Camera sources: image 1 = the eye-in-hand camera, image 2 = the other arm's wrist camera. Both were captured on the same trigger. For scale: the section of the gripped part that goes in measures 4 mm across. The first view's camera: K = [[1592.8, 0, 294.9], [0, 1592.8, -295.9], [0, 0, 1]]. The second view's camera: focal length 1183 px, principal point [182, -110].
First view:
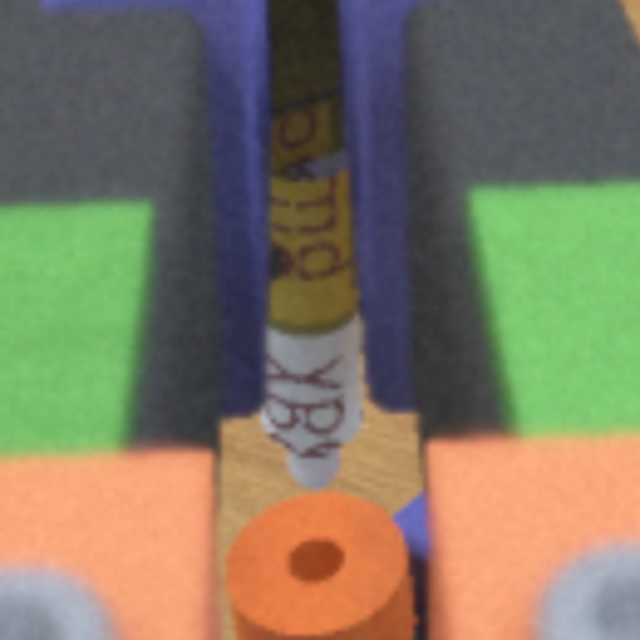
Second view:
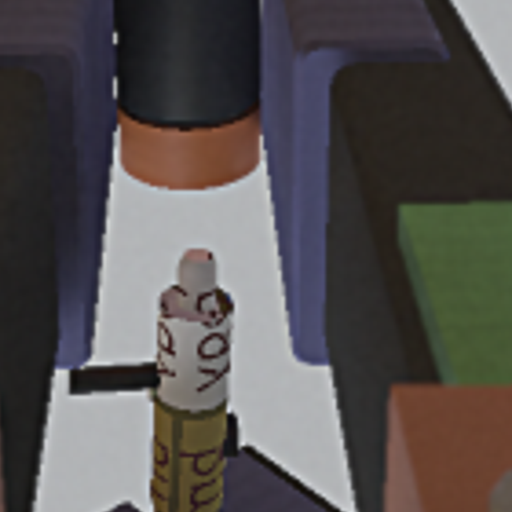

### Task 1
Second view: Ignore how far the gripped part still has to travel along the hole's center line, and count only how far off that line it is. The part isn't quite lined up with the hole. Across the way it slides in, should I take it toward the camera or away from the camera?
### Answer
away
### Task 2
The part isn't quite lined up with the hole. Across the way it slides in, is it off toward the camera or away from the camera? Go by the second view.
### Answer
toward
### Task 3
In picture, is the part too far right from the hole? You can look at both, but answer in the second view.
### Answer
Yes
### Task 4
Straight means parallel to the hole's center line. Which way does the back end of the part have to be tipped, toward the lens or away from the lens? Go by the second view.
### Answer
Away from the lens
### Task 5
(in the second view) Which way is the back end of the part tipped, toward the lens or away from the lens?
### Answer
Toward the lens
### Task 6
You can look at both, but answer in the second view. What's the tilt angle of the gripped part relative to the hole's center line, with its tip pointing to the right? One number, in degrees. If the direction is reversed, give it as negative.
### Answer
4
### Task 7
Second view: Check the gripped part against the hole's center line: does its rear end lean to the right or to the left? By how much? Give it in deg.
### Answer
Left, 4°
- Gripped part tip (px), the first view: [314, 474]
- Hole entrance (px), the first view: [315, 560]
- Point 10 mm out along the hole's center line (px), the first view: [299, 453]
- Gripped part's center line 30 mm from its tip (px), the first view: [301, 121]
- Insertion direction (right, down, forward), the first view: [0.13, 0.96, 0.25]
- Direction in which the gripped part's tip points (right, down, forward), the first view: [0.04, 0.97, 0.26]
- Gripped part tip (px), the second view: [198, 254]
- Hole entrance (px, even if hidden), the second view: [190, 155]
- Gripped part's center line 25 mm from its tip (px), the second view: [187, 474]
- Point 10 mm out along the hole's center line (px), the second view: [192, 243]
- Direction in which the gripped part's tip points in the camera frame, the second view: [0.05, -0.98, -0.18]
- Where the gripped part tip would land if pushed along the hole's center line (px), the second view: [196, 166]
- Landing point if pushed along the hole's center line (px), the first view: [330, 580]
